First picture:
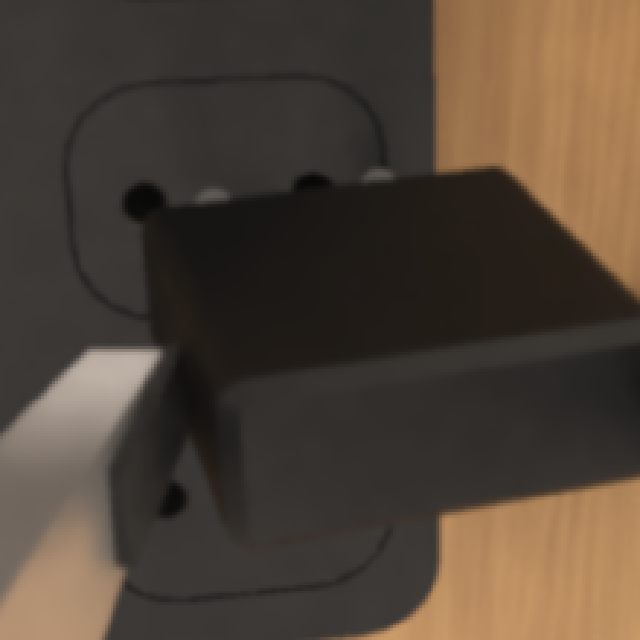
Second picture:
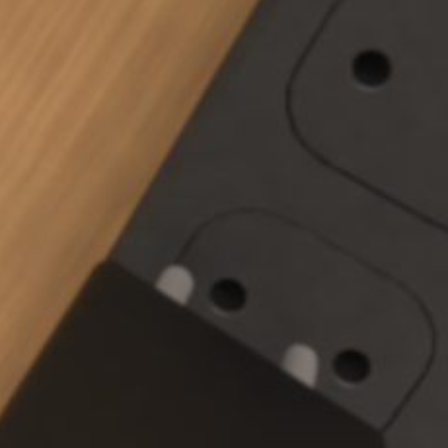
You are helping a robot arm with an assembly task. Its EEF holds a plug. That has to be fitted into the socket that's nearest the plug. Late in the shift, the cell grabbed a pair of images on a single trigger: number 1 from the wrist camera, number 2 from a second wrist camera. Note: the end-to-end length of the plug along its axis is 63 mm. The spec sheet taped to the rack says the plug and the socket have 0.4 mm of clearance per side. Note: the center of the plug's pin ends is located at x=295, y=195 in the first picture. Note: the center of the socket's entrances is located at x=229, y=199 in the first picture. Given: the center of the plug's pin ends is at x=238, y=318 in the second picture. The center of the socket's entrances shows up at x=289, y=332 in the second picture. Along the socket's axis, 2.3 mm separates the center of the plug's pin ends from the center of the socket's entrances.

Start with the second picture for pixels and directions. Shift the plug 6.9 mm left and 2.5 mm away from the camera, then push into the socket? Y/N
No. That move goes the wrong way. Tilt the plug's rear end 7 degrees right and 3 degrees away from the camera, pivoting on its tip. Move the plug 6.9 mm right and 2.5 mm away from the camera. Then slide it straight in.
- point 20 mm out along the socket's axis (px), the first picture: x=241, y=264
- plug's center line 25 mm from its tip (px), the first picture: x=349, y=275
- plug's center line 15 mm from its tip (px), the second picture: x=219, y=375
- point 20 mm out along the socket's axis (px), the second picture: x=288, y=422
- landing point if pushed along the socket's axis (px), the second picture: x=239, y=310
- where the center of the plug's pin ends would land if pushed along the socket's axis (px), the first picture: x=293, y=188
